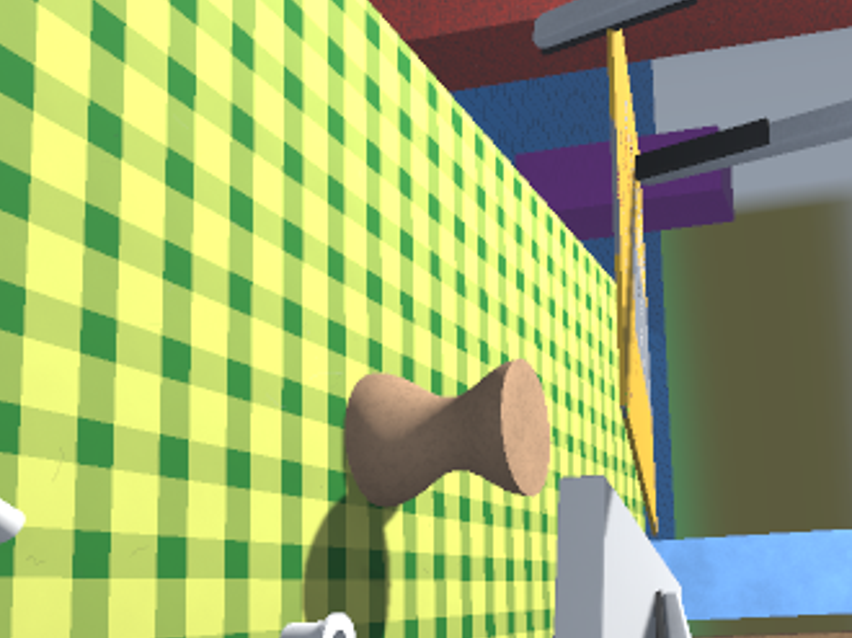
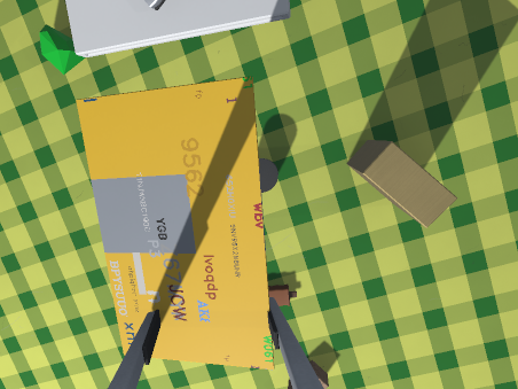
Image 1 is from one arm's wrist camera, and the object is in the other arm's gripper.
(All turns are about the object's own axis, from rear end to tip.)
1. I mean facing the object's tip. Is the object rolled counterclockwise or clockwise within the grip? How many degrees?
Clockwise, 20°

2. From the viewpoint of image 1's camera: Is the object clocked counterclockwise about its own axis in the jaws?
No

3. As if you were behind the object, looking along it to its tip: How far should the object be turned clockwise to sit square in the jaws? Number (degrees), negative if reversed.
+20

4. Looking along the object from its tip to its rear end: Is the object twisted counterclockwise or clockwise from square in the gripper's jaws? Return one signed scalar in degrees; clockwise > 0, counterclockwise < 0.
+20
